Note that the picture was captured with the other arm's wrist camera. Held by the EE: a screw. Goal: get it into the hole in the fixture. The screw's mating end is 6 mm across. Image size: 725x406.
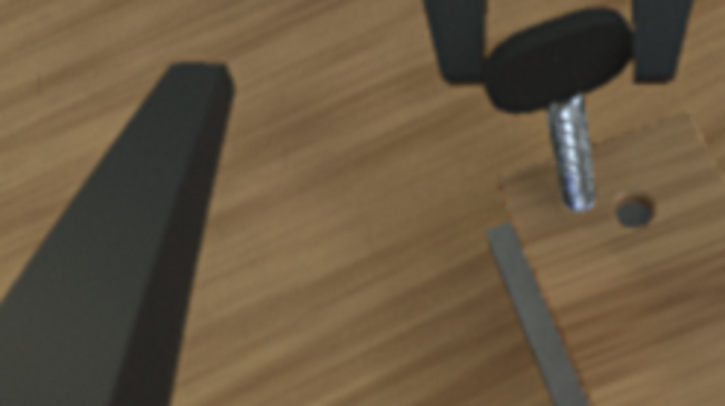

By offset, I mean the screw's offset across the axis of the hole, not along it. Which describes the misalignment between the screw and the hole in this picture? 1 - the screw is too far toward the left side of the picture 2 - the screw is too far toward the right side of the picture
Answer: 1

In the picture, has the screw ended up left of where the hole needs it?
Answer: Yes

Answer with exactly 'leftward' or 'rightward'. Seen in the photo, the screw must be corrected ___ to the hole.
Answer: rightward

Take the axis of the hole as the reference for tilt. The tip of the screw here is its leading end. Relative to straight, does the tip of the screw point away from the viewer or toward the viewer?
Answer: away

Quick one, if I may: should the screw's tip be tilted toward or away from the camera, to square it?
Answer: Toward

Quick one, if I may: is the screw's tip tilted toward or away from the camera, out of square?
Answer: Away

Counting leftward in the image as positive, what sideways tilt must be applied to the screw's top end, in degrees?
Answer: -2°

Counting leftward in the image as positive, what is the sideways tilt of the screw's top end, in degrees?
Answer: 2°

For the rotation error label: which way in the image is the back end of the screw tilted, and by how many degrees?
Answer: Left, 2°

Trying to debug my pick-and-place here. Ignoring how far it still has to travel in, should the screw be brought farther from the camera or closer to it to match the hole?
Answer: Closer

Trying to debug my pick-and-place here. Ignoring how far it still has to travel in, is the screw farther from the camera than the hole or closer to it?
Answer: Farther
